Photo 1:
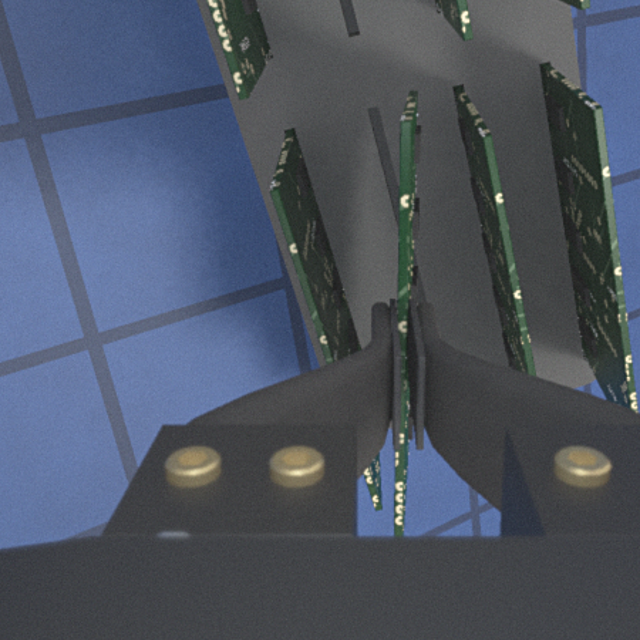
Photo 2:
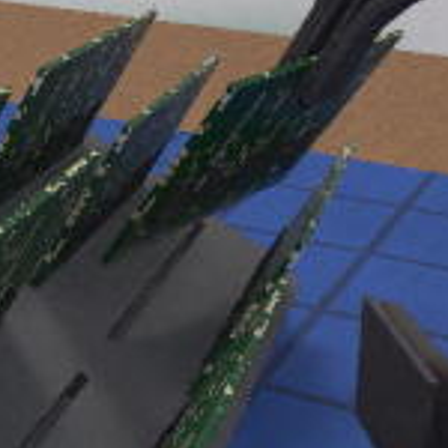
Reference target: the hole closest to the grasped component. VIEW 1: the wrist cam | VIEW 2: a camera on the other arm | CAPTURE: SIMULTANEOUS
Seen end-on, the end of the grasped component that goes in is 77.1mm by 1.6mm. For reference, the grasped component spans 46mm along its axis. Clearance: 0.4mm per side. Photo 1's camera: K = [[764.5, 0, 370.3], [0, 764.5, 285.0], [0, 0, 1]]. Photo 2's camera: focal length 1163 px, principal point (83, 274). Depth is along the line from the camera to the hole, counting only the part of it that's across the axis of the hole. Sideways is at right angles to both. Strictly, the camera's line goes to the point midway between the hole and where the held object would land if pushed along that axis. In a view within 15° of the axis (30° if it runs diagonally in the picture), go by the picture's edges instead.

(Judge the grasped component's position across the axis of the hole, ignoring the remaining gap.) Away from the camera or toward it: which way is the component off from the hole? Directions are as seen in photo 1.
toward
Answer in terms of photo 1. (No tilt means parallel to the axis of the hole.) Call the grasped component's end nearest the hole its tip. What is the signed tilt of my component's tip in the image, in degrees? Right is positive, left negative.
5°
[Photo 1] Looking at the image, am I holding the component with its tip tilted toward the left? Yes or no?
No
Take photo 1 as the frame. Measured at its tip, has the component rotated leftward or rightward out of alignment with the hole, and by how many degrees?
Rightward, 5°
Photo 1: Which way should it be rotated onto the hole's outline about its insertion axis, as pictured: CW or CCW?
CCW
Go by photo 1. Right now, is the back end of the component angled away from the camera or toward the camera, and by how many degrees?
Toward the camera, 8 degrees
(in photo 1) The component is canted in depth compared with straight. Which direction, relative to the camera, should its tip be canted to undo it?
Toward the camera
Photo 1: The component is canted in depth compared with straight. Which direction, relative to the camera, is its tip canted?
Away from the camera
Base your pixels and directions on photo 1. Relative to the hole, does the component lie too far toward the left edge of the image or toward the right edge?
It lies too far toward the left edge.
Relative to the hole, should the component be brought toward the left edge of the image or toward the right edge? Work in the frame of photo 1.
It should be brought toward the right edge.
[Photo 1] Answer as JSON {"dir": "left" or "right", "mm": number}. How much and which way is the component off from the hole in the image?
{"dir": "left", "mm": 0.9}
